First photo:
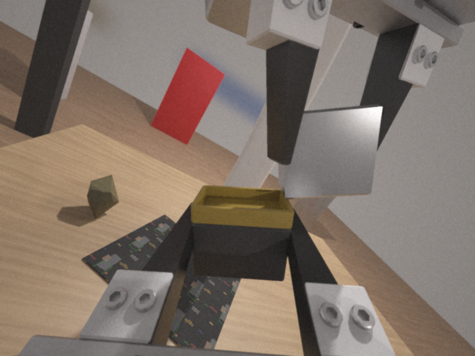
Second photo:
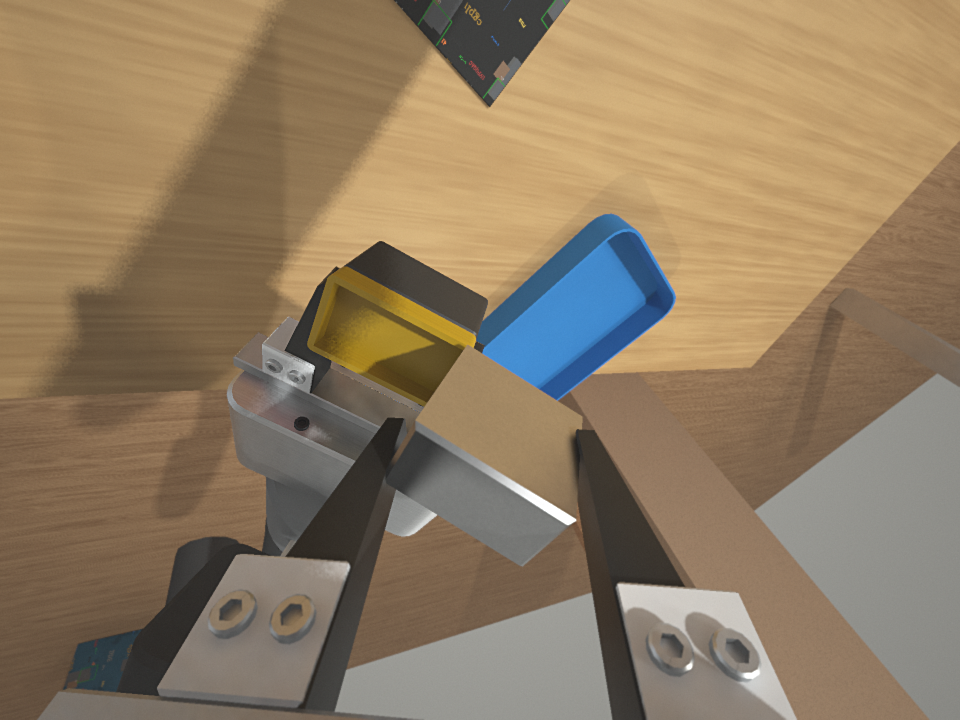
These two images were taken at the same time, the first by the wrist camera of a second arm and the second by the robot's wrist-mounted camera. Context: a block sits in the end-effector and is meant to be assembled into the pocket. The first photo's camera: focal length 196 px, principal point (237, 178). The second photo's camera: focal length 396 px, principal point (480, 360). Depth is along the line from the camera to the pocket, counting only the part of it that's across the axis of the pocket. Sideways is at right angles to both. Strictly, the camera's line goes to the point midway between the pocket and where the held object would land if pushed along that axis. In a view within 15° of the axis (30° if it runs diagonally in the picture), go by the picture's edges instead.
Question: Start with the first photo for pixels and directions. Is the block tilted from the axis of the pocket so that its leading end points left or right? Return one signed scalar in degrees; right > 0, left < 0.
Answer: +7
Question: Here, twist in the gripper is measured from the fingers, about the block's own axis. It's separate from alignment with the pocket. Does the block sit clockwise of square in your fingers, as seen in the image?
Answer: Yes
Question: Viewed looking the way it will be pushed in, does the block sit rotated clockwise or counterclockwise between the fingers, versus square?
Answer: clockwise
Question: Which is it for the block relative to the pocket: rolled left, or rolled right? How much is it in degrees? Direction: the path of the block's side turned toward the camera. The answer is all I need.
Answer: left, 1°
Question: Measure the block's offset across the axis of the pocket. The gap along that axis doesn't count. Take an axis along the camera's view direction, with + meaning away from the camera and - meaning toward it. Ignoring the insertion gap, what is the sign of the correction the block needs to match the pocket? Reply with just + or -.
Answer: -
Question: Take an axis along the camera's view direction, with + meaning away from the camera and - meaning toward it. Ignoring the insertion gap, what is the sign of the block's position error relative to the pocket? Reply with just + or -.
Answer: +
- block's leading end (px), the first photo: (319, 189)
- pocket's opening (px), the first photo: (242, 196)
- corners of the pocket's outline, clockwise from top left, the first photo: (206, 186), (280, 190), (289, 210), (195, 204)
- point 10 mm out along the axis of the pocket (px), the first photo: (243, 174)
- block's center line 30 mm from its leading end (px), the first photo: (322, 117)
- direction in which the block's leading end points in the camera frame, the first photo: [0.09, 0.95, 0.30]
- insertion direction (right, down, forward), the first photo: [-0.04, 0.95, 0.31]
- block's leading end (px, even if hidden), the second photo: (507, 403)
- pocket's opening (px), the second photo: (387, 348)
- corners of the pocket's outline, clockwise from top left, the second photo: (334, 282), (465, 351), (432, 405), (313, 345)
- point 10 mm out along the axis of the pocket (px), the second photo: (372, 369)
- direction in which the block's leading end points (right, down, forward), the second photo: [0.26, -0.45, 0.86]
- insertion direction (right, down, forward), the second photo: [0.15, -0.51, 0.85]
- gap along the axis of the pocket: 3.4 mm
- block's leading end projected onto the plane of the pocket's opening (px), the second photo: (508, 395)
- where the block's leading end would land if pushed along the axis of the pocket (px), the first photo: (318, 197)
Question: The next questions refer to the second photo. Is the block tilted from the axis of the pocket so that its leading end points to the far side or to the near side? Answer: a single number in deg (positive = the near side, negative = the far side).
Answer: -1
